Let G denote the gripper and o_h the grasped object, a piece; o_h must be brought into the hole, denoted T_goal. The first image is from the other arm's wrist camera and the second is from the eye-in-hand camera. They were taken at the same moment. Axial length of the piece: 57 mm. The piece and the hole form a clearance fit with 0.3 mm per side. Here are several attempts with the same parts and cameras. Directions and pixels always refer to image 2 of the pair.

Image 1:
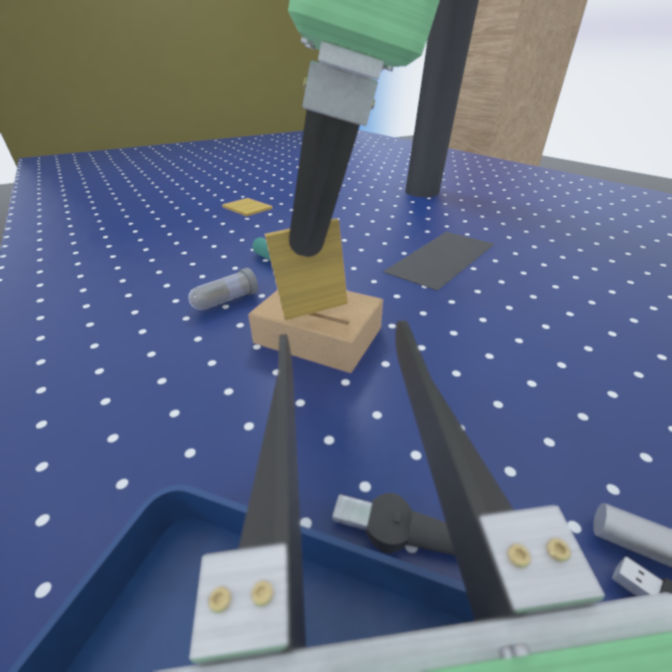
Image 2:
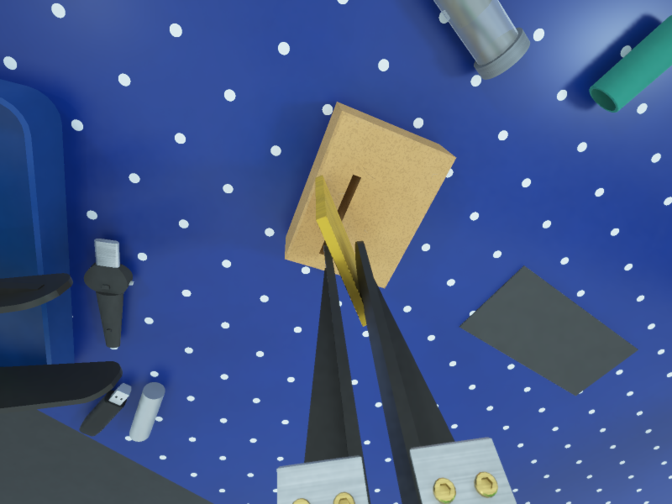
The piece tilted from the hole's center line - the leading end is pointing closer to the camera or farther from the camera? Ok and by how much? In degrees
farther, 6 degrees

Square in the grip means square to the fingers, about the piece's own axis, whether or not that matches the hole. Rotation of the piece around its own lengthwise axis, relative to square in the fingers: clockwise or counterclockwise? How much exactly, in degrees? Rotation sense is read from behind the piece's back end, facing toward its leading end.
counterclockwise, 16 degrees

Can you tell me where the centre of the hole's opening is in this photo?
(339, 217)

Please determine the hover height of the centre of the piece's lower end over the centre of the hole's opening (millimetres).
4.7 mm

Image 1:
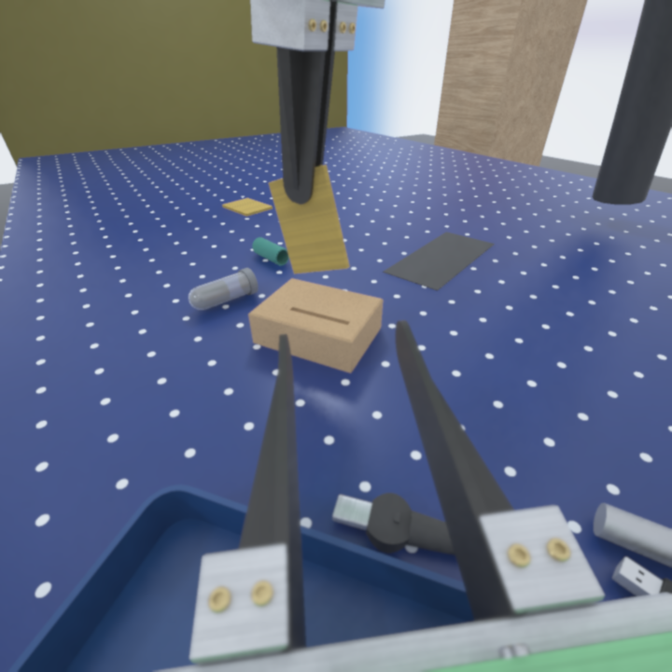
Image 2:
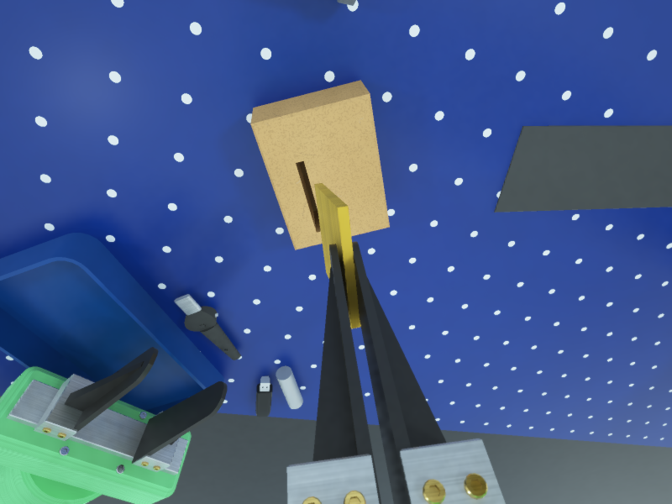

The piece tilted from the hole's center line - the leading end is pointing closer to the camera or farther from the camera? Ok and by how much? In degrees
farther, 19 degrees

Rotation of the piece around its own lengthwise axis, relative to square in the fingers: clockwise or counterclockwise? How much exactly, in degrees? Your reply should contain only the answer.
counterclockwise, 1 degree

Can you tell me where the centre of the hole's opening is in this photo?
(310, 199)

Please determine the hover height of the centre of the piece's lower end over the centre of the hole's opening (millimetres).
30.8 mm

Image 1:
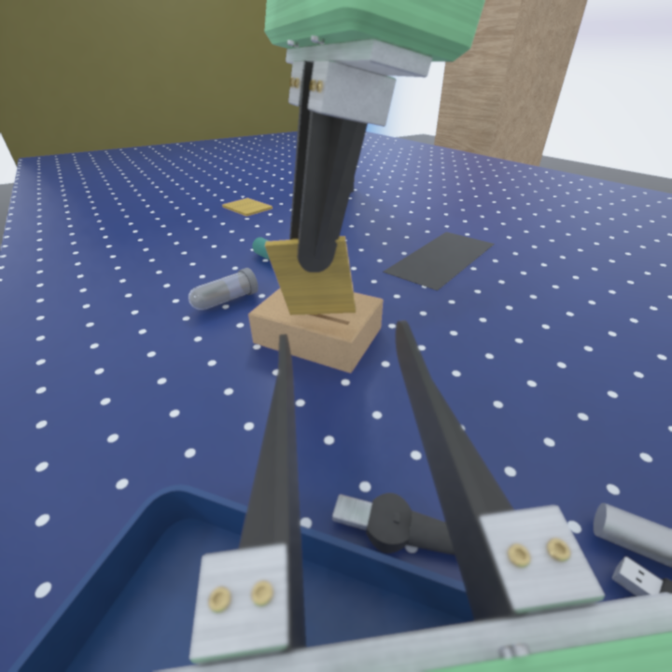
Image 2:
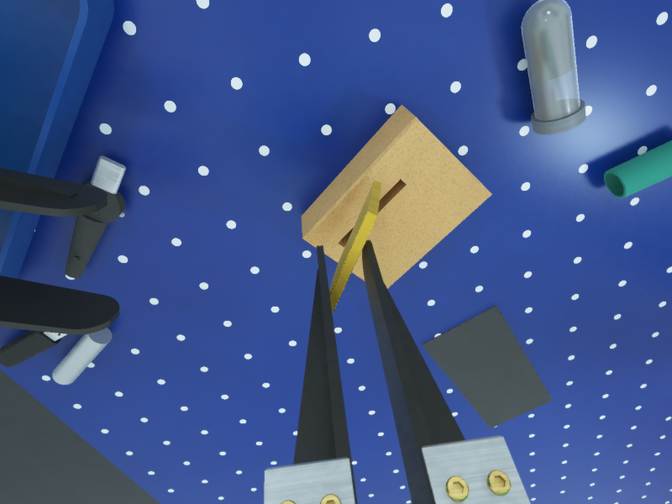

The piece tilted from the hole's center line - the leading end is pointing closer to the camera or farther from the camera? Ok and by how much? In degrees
farther, 16 degrees

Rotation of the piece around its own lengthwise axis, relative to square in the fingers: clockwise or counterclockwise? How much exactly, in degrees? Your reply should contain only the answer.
clockwise, 27 degrees

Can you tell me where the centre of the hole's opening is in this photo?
(370, 214)

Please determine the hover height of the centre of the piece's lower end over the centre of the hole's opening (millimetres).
6.6 mm

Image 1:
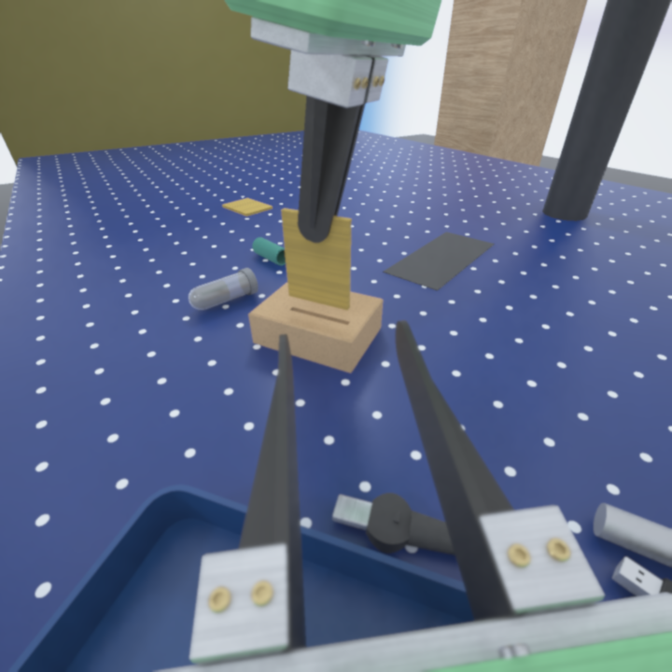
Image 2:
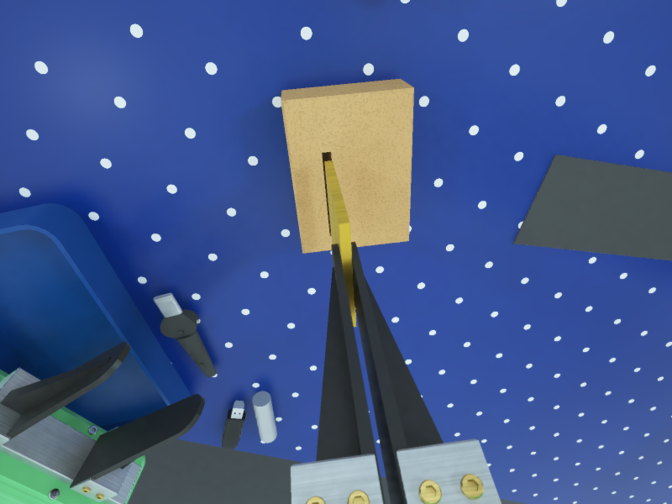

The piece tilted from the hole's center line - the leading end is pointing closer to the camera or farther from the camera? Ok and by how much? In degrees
0 degrees

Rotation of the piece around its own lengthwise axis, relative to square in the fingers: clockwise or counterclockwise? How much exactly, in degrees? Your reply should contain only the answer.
0 degrees

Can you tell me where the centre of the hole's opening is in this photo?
(330, 196)

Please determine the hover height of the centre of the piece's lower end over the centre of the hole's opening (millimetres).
10.6 mm

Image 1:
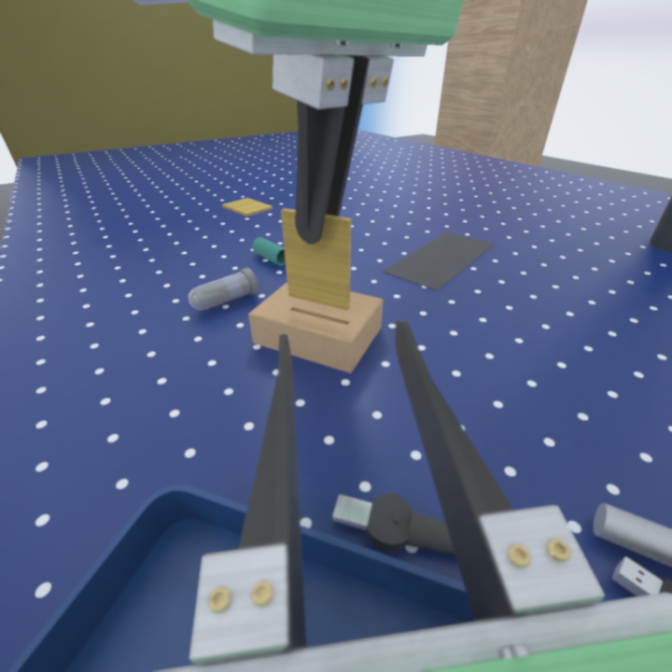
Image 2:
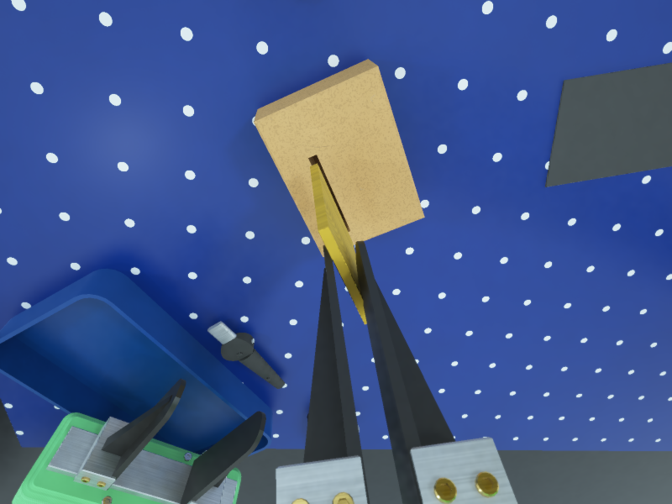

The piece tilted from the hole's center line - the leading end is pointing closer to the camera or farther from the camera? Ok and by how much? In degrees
0 degrees

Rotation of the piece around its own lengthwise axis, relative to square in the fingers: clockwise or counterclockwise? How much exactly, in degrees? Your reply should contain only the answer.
counterclockwise, 18 degrees

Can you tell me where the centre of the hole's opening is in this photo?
(330, 196)

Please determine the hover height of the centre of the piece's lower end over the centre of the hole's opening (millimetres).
10.4 mm
